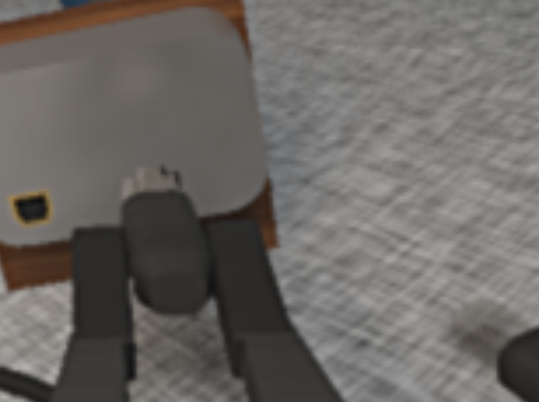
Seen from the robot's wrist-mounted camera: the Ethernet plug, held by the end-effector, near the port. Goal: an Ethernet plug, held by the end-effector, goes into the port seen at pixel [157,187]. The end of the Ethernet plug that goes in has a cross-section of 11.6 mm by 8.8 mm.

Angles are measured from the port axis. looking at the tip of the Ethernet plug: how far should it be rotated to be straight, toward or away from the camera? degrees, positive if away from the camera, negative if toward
-6°
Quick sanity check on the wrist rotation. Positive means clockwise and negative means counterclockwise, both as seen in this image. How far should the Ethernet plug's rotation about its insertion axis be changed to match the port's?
-9°
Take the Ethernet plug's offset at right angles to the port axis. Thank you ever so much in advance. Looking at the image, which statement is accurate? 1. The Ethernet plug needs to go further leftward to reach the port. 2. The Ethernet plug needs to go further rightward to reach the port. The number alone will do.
2
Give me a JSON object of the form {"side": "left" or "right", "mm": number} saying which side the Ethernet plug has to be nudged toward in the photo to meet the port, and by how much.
{"side": "right", "mm": 2}
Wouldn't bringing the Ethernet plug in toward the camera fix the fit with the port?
No
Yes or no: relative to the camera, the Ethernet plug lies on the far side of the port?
No
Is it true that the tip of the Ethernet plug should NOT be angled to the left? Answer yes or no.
yes
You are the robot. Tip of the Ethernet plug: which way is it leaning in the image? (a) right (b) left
b
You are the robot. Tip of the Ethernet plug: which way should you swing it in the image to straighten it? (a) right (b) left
a
